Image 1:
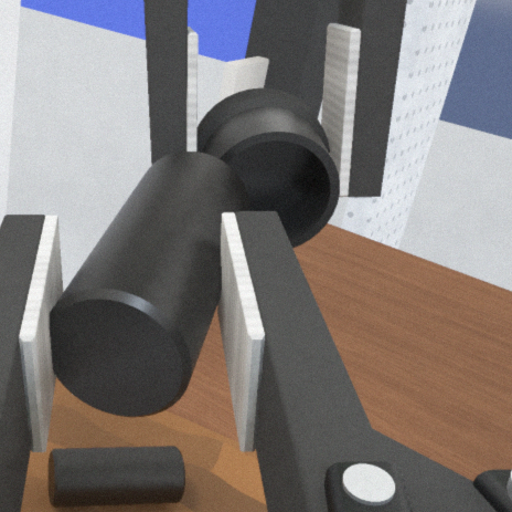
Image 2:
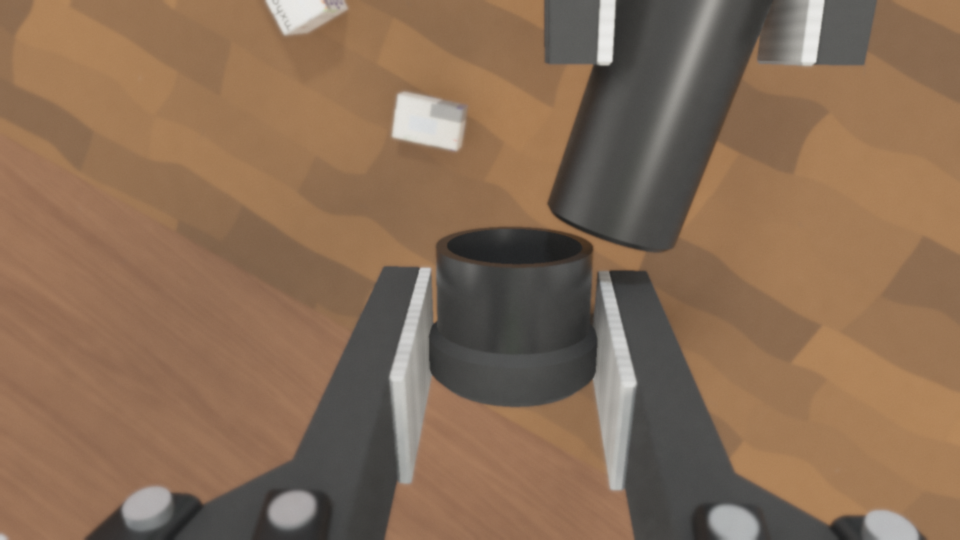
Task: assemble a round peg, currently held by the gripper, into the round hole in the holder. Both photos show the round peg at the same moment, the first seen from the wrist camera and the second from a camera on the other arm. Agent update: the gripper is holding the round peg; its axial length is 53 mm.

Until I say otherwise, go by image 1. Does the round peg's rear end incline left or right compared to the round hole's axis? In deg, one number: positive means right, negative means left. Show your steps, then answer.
Tip at (194, 202)
50 mm back along its center line: (118, 348)
If it were straight, that would be at (217, 356)
The difference has a component of 94.1 px left
At about 6.87 px/mm, that's 94.1 / 6.87 = 13.7 mm
Its rear end leans asin(13.7 / 50) = 16° that way, so its tip points right
Final answer: -16
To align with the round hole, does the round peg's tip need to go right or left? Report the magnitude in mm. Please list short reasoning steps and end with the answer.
Tip at (194, 202), round hole at (272, 194)
Gap along the axis ≈ 3.1 mm
Pushed straight in, it lands at (193, 195)
Its miss has a component of 76.6 px left
Scale that way ≈ 5.01 px/mm
Offset = 76.6 / 5.01 = 15.3 mm
Final answer: Right, 15.3 mm
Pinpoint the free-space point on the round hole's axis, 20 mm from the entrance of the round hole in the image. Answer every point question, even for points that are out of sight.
(289, 243)
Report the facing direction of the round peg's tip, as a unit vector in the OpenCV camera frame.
[0.31, -0.47, 0.82]
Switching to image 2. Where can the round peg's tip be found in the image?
(608, 229)
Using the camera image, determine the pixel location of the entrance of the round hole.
(514, 244)
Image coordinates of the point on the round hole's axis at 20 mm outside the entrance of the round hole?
(516, 127)
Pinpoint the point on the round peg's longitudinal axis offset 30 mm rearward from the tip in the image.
(673, 52)
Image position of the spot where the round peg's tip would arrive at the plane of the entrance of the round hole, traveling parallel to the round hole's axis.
(607, 246)
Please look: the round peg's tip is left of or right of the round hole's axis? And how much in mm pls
Right, 15.9 mm
